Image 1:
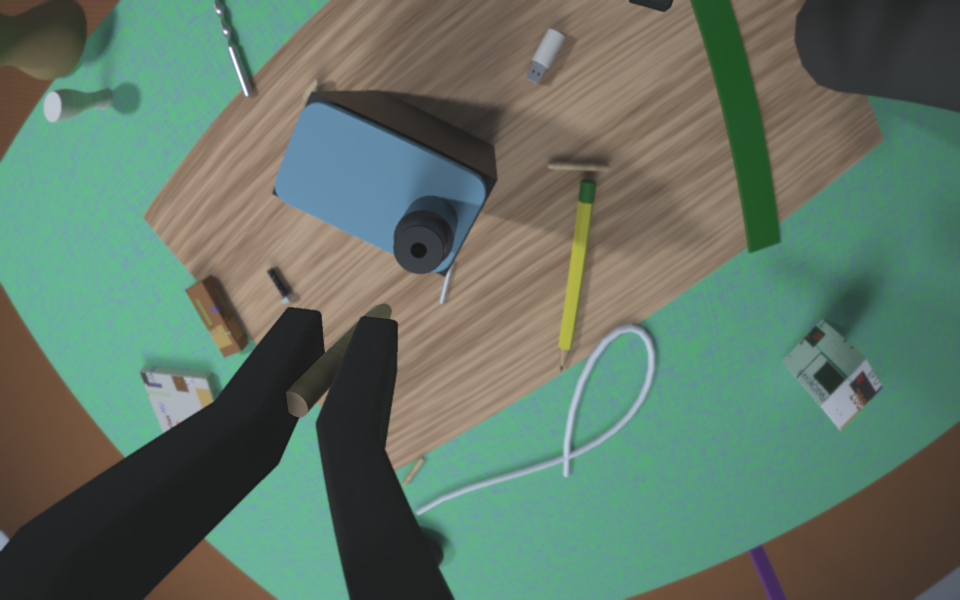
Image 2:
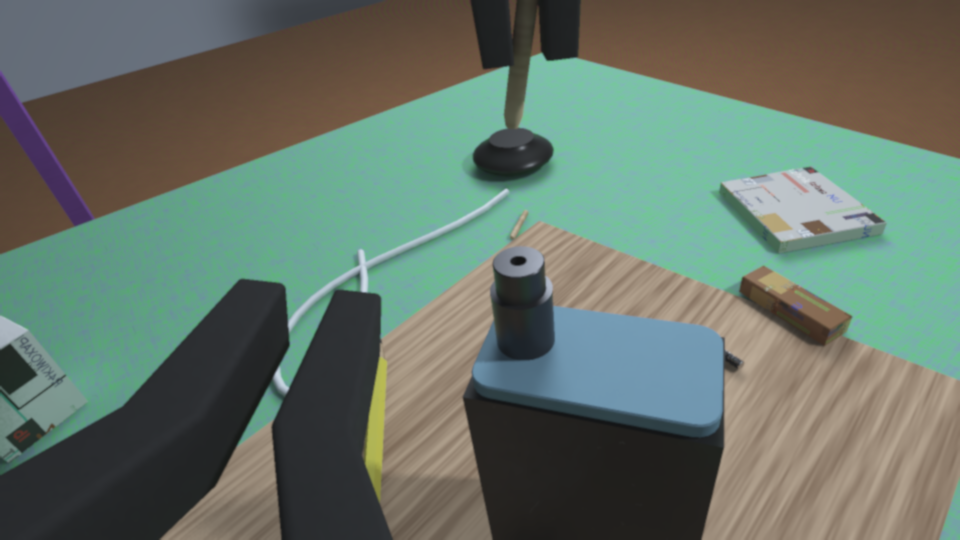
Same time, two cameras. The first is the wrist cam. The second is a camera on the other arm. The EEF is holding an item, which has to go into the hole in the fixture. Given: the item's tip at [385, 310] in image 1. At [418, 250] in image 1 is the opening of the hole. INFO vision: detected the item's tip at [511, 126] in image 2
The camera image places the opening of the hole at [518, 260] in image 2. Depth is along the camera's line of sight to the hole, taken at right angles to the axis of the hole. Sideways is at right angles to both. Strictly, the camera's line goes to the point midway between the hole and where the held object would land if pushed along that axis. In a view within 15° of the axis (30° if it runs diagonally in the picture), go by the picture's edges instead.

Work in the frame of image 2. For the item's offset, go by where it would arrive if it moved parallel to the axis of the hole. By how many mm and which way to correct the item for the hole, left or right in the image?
2 mm left

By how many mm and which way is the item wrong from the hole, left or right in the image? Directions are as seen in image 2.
2 mm right

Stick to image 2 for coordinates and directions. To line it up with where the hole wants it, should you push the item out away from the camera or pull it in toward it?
Push out

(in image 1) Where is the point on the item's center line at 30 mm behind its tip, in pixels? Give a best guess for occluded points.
[321, 376]

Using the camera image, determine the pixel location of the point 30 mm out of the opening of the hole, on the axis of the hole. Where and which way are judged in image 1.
[402, 288]

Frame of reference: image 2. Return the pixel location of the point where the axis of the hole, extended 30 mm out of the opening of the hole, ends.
[510, 176]

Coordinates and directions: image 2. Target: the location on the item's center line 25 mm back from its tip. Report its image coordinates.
[524, 27]

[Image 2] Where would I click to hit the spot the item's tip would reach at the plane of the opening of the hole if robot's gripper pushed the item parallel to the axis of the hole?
[523, 261]

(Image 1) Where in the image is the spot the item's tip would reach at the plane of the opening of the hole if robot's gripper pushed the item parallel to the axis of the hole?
[413, 247]
